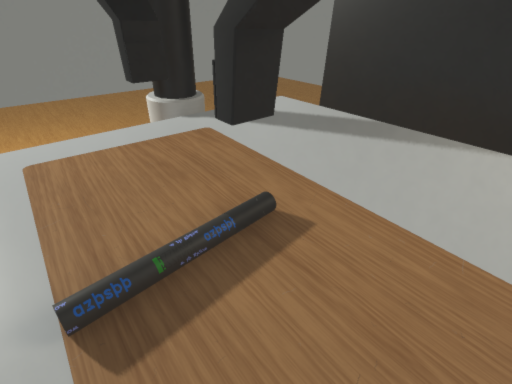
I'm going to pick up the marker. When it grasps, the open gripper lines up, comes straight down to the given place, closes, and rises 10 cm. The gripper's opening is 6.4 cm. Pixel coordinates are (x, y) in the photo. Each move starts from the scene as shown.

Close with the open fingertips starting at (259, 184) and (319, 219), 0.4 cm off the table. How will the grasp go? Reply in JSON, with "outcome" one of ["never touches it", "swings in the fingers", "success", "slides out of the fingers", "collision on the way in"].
{"outcome": "never touches it"}

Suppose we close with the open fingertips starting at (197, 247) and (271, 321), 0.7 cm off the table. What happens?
A finger hits the marker on the way in.

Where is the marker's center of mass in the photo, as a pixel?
(191, 245)

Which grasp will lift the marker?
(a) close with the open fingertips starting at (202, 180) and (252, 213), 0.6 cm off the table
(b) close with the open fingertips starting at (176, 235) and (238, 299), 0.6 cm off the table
(b)
